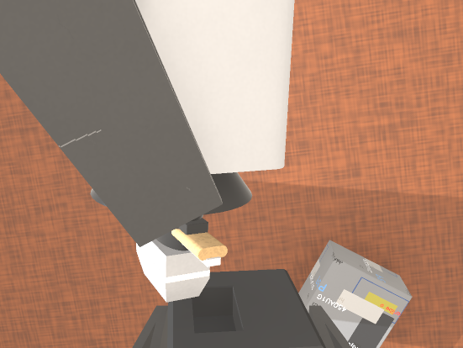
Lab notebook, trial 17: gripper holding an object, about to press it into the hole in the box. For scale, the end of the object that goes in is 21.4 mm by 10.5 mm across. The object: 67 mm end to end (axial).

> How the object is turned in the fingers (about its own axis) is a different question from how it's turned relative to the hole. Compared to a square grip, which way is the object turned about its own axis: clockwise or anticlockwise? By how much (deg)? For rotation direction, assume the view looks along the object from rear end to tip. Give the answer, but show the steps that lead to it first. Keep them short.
Across its tip, its midline runs from [154, 287] to [185, 281]
Square in the fingers, that would run from [153, 284] to [186, 284]
So it's rolled about 21° anticlockwise
Final answer: anticlockwise, 21 deg

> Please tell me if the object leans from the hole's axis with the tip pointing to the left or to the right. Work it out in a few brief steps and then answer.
Tip at [170, 284]
50 mm back along its center line: [175, 77]
If it were straight, that would be at [165, 77]
The difference has a component of 9.9 px to the right
At about 4.47 px/mm, that's 9.9 / 4.47 = 2.2 mm
Its rear end leans asin(2.2 / 50) = 3° that way, so its tip points to the left
Final answer: left

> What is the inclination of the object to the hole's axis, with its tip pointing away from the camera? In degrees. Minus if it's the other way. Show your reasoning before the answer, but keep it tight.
If it were straight, the object would be seen about 63° from end-on
It's seen about 64° from end-on
Its rear end leans 64 - 63 = 1° further from the camera, so its tip points nearer to the camera
Final answer: -1

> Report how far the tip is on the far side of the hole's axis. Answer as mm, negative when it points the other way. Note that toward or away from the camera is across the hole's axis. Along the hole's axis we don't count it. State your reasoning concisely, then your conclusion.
Tip at [170, 284], hole at [215, 307]
Gap along the axis ≈ 9.3 mm
Pushed straight in, it lands at [171, 319]
Its miss has a component of 10.6 px nearer to the camera
Scale that way ≈ 2.1 px/mm
Offset = 10.6 / 2.1 = 5.0 mm
Final answer: -5.0

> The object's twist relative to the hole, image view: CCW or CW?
CCW

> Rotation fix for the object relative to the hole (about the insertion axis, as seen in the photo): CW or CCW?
CW

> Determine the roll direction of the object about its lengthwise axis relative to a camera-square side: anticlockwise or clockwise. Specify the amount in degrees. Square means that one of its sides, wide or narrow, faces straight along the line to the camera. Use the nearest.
anticlockwise, 21 deg

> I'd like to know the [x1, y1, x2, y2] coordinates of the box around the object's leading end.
[144, 269, 198, 302]

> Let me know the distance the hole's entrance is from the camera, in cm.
13.5 cm

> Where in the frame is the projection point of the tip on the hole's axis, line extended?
[215, 273]
